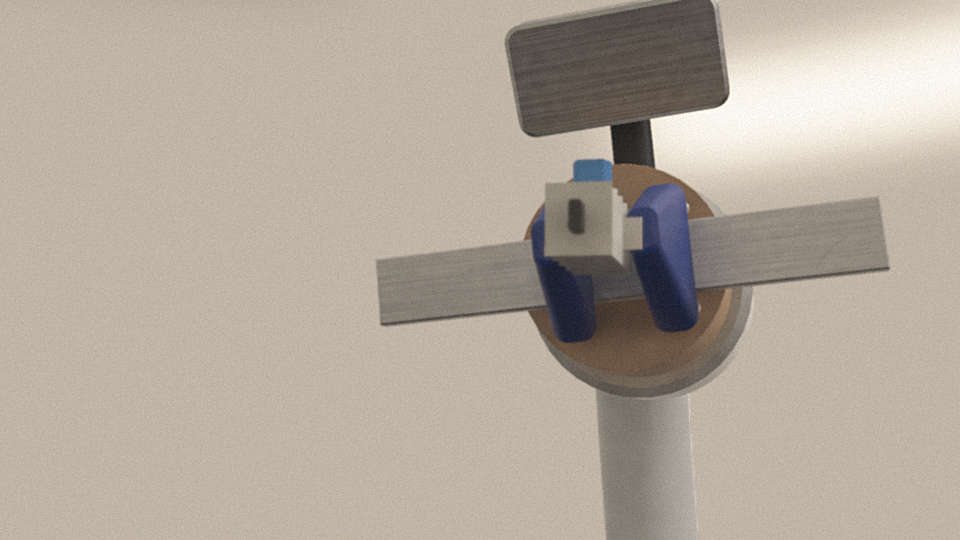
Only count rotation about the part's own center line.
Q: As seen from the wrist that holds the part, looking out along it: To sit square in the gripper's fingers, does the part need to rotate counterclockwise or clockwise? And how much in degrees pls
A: Clockwise, 6°
